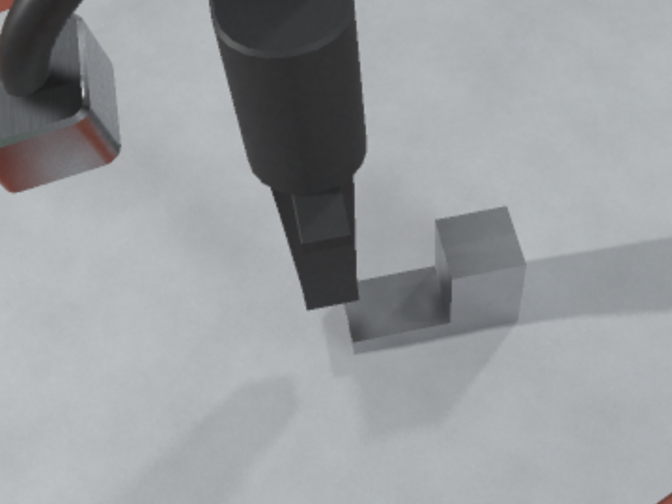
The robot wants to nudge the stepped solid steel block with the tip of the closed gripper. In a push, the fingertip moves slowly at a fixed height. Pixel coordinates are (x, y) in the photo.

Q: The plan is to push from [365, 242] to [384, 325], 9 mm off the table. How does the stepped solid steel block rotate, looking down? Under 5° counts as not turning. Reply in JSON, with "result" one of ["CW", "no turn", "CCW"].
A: {"result": "CCW"}
